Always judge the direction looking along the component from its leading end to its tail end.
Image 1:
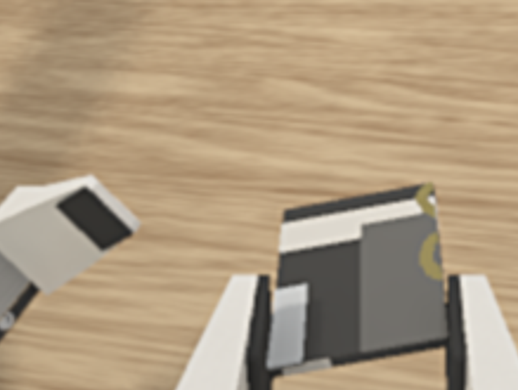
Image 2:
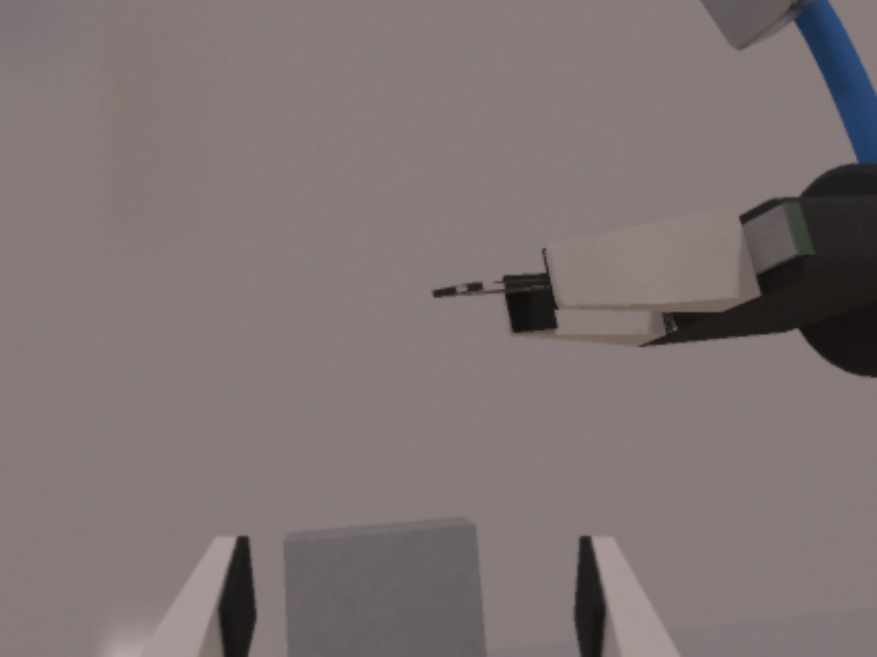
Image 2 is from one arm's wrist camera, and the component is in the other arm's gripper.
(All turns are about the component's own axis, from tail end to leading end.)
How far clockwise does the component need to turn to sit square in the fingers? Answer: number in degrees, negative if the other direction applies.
-12
